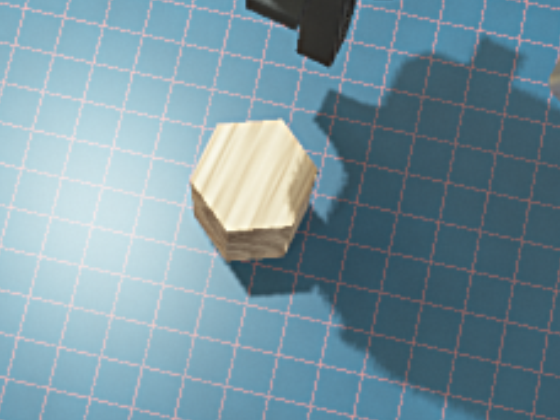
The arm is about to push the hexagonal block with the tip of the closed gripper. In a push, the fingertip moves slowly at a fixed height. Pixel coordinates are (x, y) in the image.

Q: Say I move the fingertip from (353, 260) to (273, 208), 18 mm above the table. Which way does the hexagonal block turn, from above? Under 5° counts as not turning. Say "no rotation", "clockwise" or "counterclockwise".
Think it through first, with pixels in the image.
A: In the image, it goes mostly left.
The center of mass is at (252, 194).
The push's line passes through the center of mass.
Pushing left, through the center of mass, slides it with almost no turn.
Answer: no rotation
